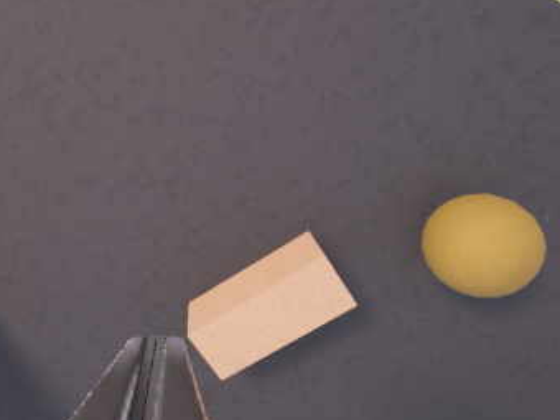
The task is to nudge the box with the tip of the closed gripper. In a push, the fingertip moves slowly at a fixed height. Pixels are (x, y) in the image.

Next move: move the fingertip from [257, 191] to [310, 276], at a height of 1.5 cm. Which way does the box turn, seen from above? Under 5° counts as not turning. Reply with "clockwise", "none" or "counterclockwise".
clockwise
